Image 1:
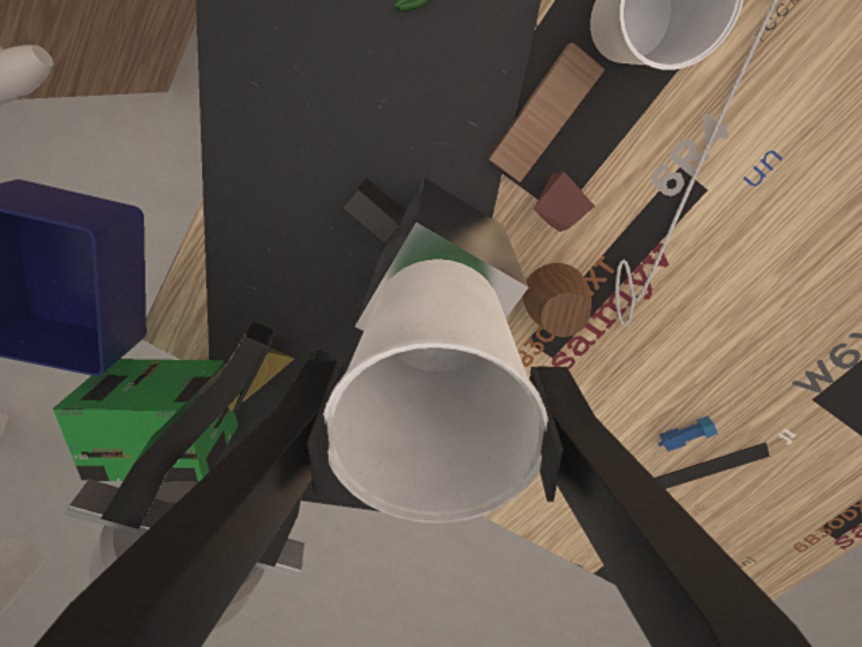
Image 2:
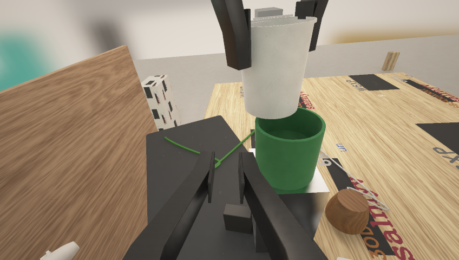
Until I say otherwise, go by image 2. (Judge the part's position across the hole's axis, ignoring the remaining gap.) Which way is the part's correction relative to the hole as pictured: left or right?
Right
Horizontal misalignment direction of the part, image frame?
left
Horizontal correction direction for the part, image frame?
right
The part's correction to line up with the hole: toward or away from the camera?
Toward
